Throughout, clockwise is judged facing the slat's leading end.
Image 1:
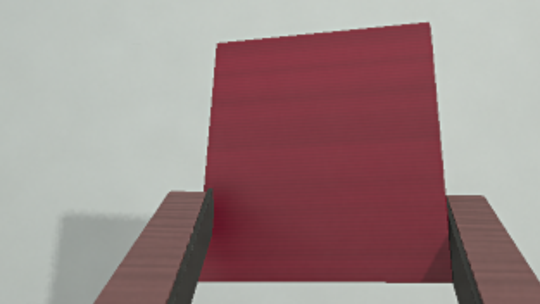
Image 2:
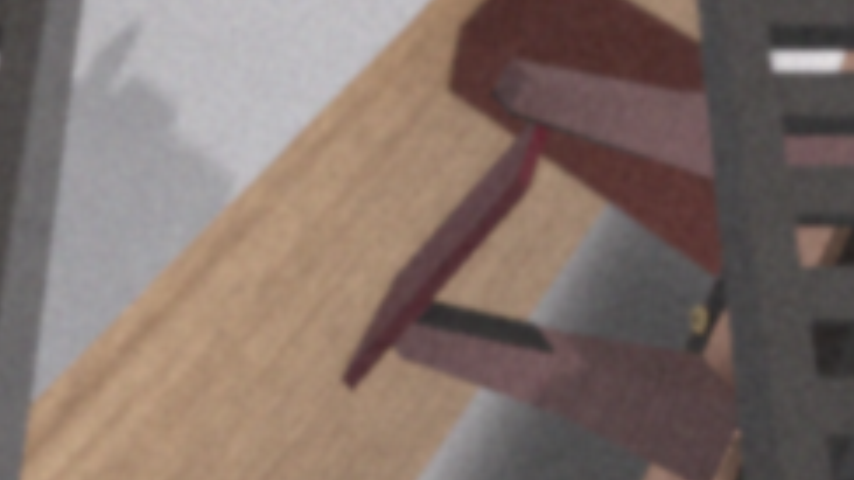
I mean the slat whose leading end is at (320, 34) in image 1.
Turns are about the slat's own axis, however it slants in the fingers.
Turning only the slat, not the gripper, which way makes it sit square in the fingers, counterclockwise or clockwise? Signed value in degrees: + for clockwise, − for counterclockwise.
-15
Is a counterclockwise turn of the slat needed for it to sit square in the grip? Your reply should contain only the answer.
yes
